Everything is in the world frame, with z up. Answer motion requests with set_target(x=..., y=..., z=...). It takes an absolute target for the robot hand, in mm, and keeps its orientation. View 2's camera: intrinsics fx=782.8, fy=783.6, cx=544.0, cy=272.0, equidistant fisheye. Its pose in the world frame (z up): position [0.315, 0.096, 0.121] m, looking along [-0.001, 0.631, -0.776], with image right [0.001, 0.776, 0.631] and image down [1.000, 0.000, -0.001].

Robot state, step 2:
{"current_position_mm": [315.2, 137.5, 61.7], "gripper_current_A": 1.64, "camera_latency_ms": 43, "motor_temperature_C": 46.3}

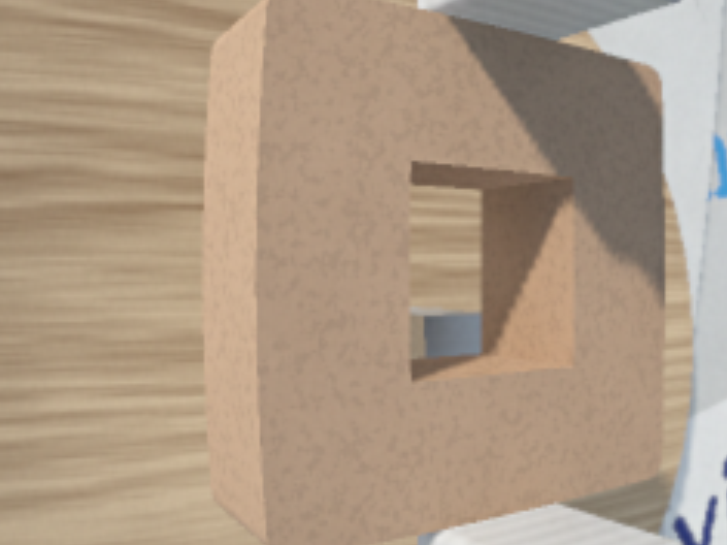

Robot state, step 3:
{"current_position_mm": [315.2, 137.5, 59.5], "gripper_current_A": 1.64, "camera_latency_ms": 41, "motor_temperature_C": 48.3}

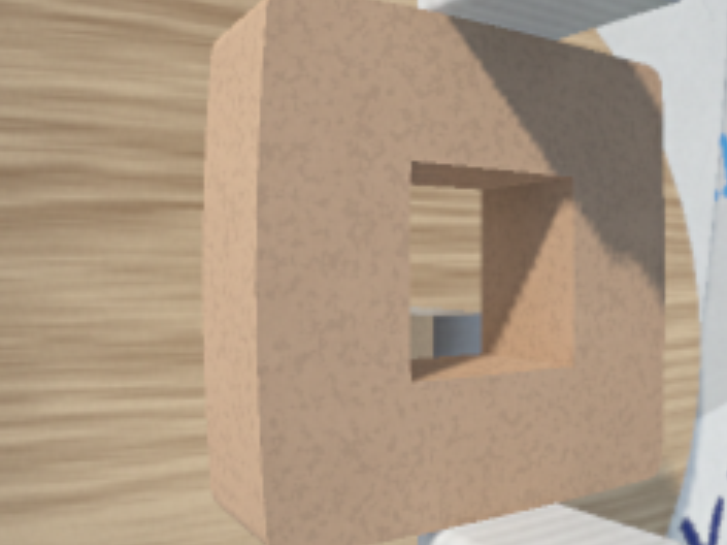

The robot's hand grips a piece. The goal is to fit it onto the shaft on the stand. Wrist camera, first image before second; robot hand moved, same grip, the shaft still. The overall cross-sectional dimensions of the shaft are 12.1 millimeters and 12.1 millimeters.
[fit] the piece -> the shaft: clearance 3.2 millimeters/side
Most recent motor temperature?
48.3 C
